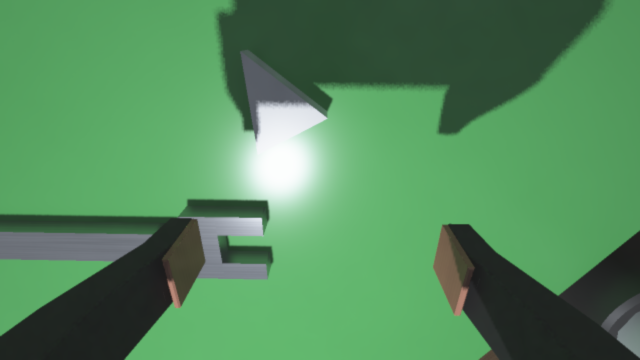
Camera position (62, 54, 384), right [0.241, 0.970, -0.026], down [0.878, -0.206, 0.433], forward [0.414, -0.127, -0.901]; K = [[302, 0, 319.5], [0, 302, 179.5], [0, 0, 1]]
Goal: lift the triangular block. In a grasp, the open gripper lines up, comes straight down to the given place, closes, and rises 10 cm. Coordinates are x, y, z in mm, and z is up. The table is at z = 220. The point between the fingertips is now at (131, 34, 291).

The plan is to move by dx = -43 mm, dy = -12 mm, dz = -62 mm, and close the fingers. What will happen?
It's held firmly, and lifts cleanly.
